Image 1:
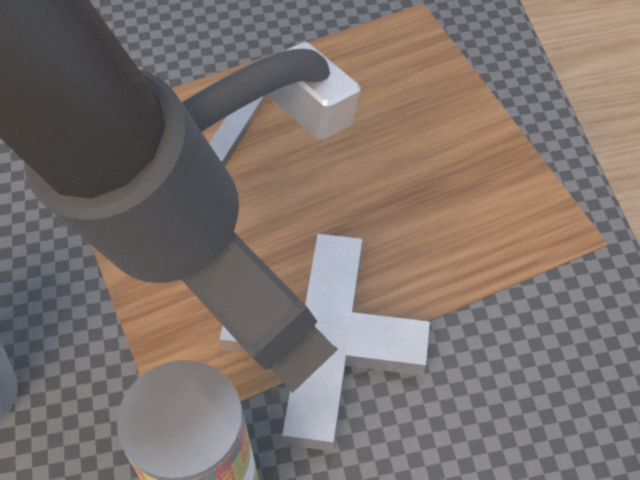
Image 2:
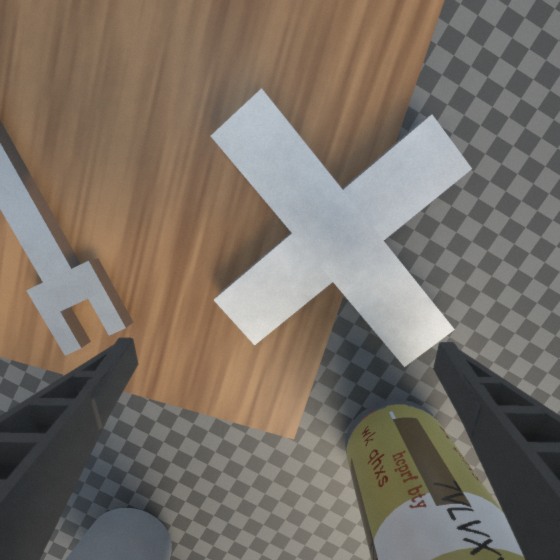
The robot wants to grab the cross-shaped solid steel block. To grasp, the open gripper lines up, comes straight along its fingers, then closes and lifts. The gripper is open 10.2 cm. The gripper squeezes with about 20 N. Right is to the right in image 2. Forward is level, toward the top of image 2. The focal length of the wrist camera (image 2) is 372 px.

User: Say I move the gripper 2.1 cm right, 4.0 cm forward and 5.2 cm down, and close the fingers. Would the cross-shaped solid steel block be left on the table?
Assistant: No
